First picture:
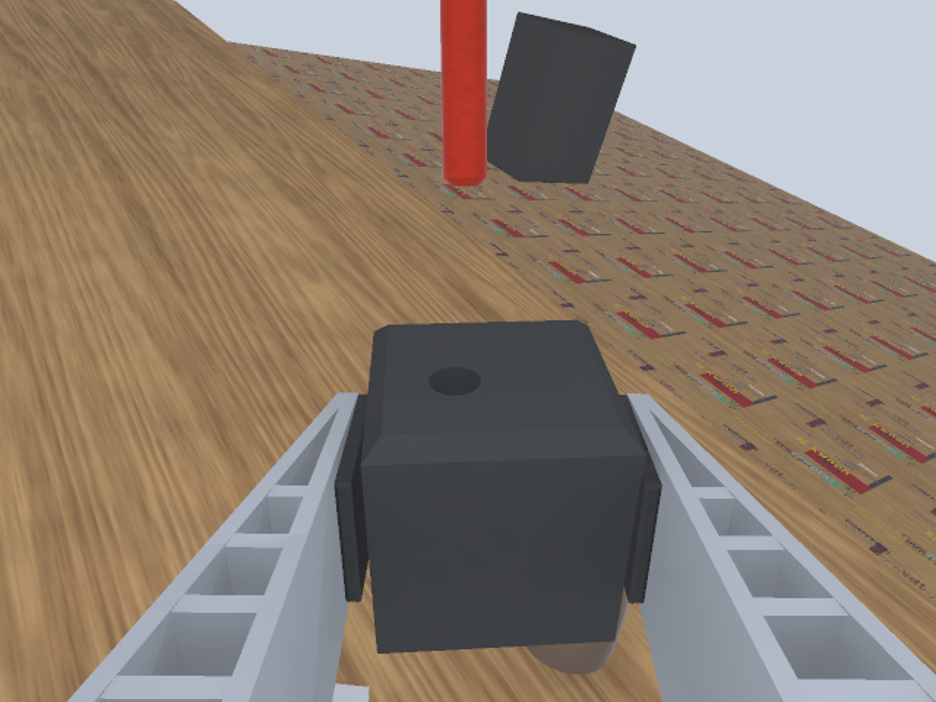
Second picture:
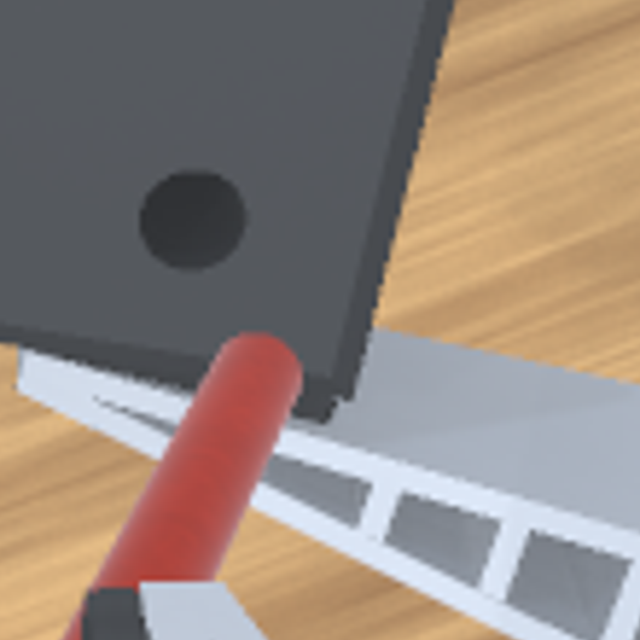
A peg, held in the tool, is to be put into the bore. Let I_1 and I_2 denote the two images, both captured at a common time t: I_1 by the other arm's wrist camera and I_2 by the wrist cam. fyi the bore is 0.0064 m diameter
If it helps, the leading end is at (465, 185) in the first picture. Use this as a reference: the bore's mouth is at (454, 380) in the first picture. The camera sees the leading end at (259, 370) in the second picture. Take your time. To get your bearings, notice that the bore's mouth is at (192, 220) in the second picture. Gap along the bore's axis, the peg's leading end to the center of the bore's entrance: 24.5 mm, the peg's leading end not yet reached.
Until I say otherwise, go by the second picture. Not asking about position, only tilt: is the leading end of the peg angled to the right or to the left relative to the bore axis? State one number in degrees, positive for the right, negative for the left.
+14.5

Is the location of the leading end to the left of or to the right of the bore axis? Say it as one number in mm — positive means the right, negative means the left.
+1.4

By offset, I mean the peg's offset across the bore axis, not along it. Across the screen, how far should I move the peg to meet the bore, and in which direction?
1.4 mm to the left

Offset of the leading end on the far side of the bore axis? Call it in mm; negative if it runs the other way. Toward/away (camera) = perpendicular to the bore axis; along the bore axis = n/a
-0.5

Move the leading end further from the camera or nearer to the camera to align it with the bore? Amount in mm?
0.5 mm further

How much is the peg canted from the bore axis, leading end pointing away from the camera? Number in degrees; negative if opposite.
+7.7

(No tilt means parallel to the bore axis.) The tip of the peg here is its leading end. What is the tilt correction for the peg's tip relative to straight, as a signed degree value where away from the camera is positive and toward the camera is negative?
-7.7°
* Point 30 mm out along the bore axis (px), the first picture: (454, 129)
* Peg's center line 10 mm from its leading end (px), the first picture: (464, 83)
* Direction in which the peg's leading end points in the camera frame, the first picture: [0.01, 0.97, 0.24]
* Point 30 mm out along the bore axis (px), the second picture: (248, 430)
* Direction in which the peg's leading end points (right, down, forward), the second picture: [0.29, -0.31, 0.90]
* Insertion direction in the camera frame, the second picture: [0.01, -0.38, 0.93]
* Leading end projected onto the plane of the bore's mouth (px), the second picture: (212, 206)
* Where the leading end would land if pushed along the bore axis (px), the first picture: (463, 384)

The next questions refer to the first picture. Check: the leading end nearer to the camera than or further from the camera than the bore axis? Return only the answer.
Nearer

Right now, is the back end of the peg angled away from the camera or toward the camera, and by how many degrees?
Away from the camera, 16.3 degrees
